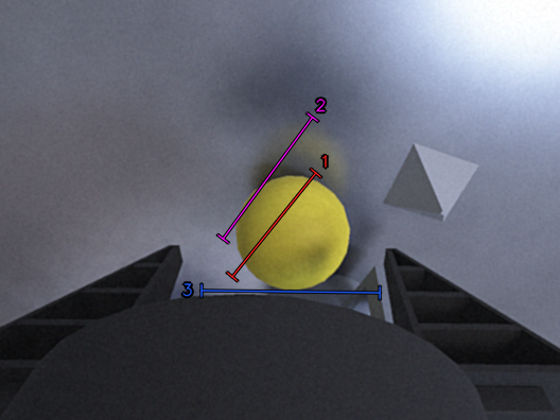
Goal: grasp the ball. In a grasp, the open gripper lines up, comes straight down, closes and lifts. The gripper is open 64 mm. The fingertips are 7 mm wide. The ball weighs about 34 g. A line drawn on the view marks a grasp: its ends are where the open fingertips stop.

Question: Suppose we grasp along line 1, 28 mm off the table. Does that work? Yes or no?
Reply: Yes
